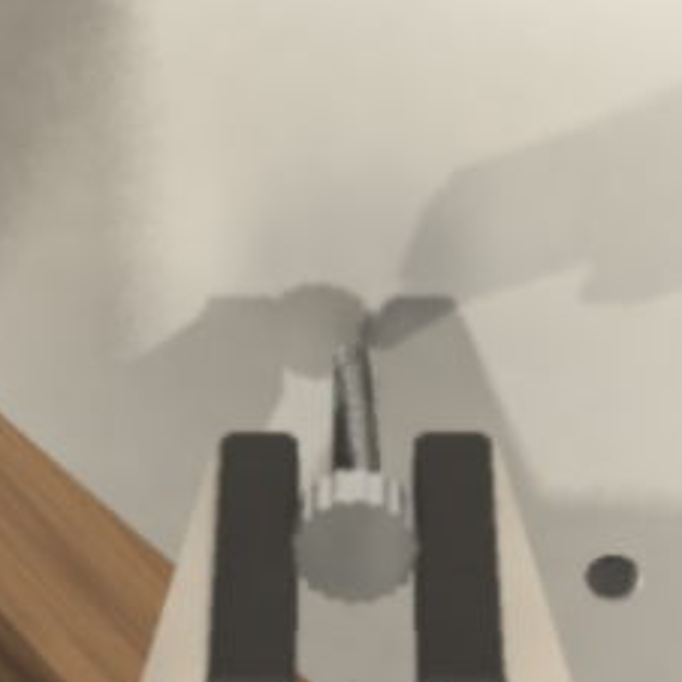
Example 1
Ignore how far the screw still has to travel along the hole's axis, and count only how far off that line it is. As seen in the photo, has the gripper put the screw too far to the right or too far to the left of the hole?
It has put it too far to the left.
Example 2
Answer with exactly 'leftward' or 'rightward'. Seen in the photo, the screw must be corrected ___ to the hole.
rightward
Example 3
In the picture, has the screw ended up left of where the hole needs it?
Yes
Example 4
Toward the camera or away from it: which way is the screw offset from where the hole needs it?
Toward
